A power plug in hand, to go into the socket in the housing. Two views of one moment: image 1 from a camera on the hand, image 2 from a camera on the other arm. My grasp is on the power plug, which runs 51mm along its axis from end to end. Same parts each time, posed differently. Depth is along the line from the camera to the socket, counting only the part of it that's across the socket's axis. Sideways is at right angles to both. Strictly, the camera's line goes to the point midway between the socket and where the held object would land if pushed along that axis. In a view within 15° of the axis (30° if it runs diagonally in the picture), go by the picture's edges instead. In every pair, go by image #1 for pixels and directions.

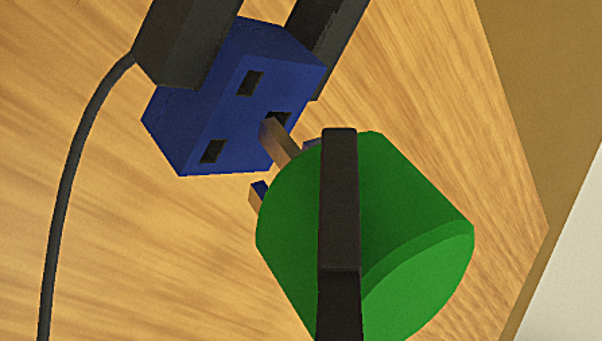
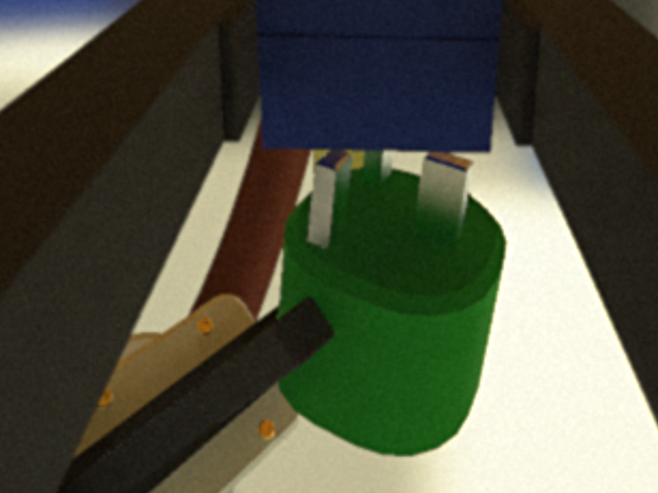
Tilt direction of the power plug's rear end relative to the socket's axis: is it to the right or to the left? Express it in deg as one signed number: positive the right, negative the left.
-3

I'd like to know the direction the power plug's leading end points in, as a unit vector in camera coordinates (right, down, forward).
[-0.56, -0.49, 0.67]

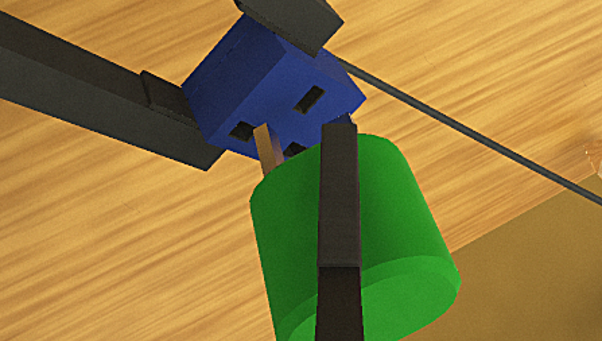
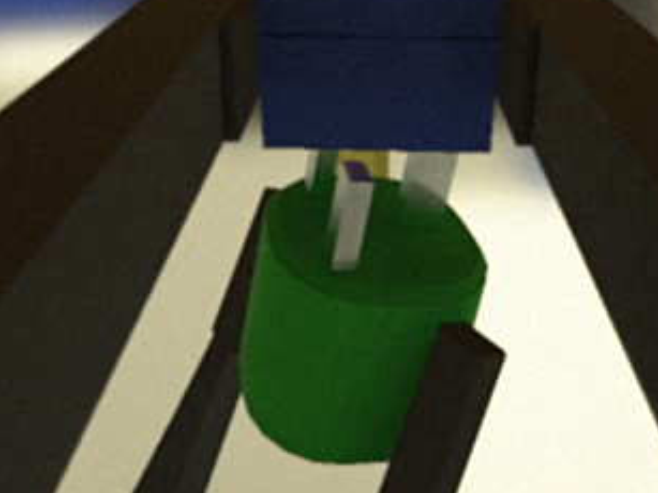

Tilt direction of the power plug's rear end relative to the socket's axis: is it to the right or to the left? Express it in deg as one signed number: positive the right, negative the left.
-12

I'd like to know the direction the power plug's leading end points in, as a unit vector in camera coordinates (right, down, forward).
[-0.29, -0.64, 0.72]

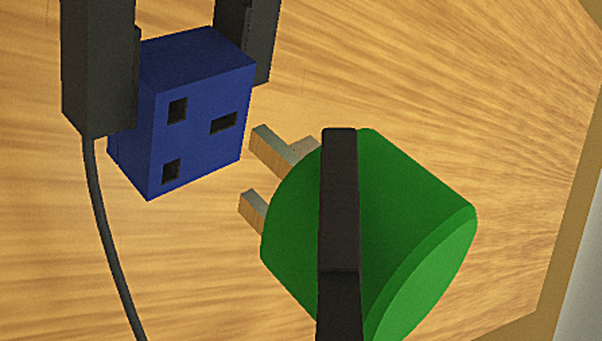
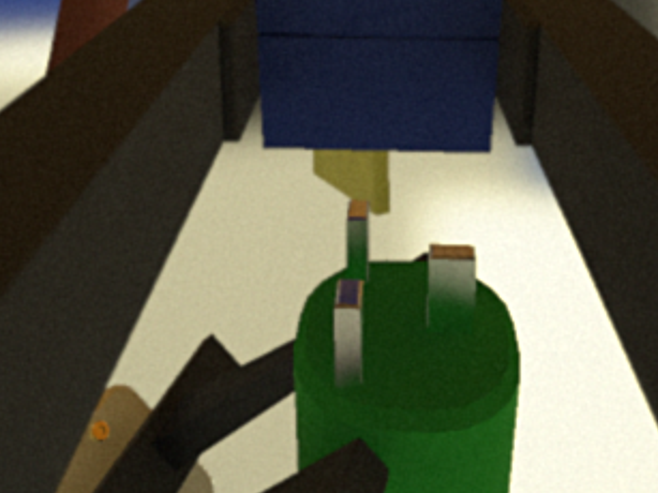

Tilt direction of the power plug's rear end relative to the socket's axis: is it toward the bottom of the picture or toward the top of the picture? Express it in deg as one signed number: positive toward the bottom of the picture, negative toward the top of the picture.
0

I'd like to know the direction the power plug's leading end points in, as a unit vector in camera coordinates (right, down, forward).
[-0.70, -0.46, 0.55]

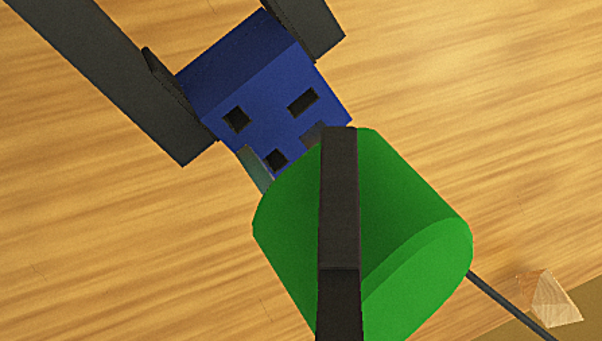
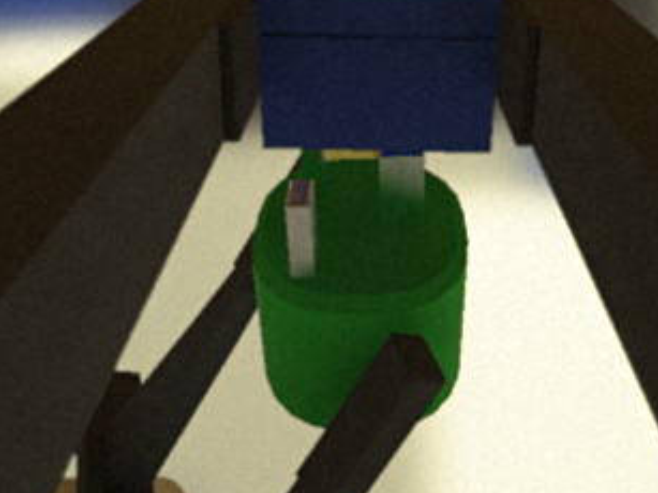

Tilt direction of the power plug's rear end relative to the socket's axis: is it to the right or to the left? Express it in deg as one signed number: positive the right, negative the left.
+1

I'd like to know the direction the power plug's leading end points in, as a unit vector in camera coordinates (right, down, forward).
[-0.56, -0.49, 0.67]

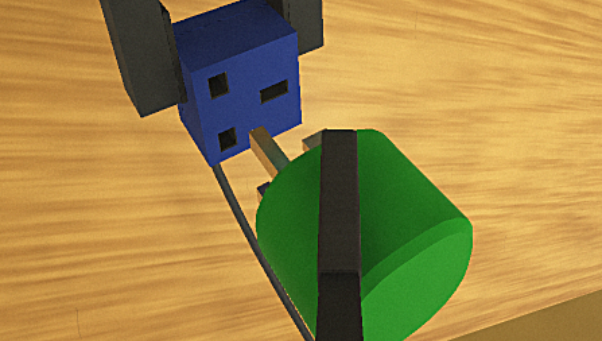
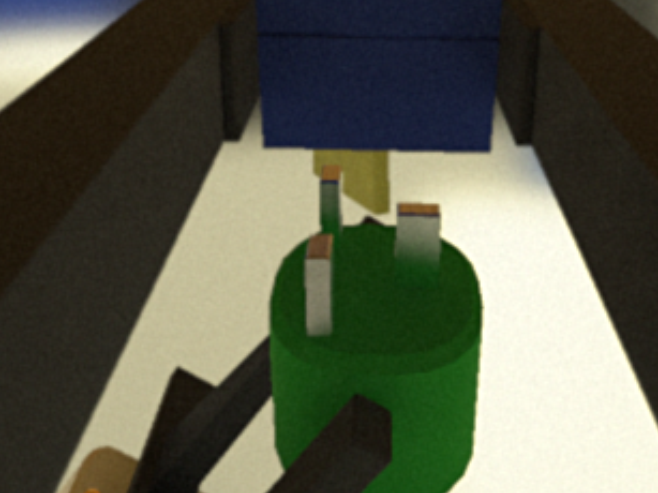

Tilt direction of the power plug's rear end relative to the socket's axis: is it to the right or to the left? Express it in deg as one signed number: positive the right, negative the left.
0

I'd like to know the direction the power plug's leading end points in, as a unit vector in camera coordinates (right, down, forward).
[-0.56, -0.49, 0.67]
